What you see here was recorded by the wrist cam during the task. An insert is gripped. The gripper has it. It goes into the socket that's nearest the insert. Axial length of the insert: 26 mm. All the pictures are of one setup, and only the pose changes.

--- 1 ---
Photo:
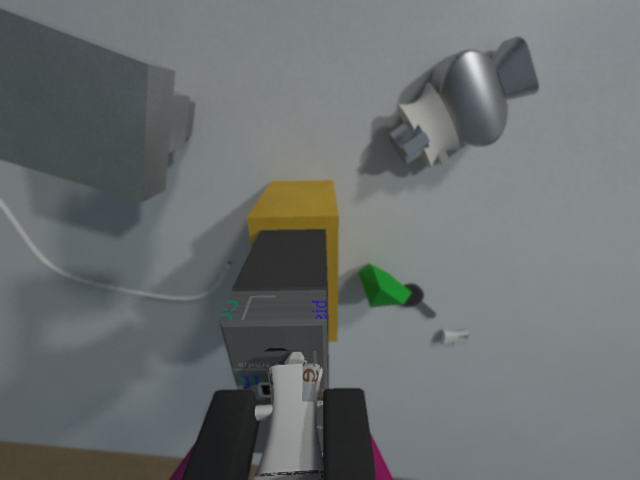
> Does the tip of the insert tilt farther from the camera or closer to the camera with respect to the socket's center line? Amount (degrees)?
closer, 8°

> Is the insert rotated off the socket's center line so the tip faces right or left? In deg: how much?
left, 4°
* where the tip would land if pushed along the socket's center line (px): (296, 350)
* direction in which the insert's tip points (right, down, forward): [-0.05, -0.58, 0.81]

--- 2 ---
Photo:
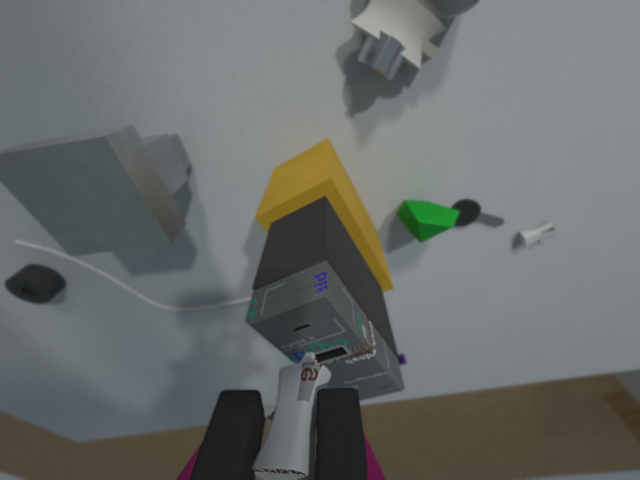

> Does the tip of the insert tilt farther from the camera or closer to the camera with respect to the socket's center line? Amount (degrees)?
0°

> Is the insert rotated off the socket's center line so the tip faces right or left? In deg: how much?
right, 9°
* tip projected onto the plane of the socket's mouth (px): (310, 324)
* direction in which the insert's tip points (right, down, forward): [0.16, -0.57, 0.81]

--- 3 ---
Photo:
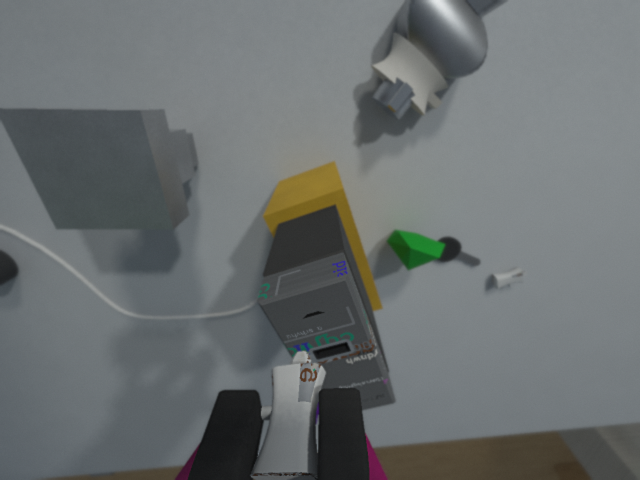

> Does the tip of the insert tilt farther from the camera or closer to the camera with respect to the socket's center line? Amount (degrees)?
closer, 9°

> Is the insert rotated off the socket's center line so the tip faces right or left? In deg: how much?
right, 3°
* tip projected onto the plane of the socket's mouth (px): (302, 321)
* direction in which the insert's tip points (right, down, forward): [0.05, -0.60, 0.80]

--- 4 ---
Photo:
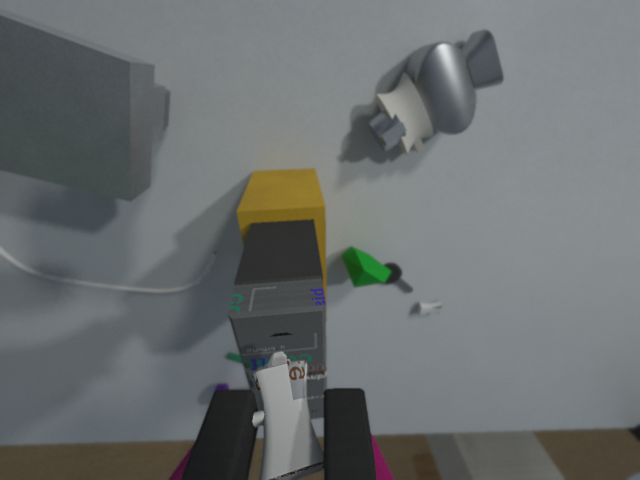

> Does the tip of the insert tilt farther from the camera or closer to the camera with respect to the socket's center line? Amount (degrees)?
closer, 6°

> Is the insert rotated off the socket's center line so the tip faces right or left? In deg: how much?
left, 10°
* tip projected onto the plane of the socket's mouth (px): (278, 325)
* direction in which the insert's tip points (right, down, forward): [-0.26, -0.60, 0.76]

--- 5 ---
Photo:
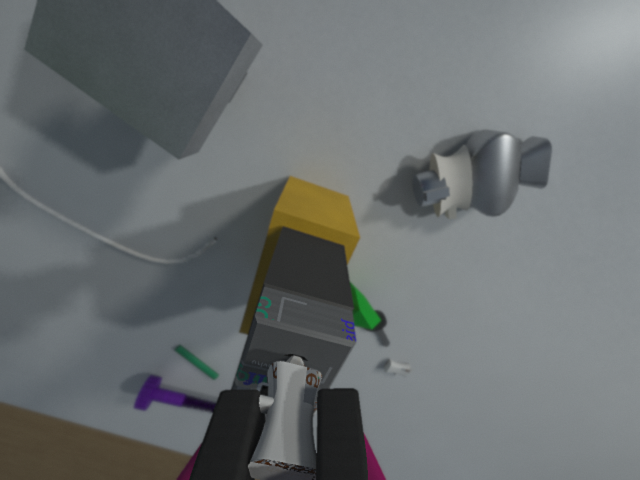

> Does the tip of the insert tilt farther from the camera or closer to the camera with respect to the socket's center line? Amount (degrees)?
0°

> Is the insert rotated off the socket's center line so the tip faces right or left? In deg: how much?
0°
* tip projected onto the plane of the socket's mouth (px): (296, 356)
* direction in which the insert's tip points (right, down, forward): [0.01, -0.45, 0.89]
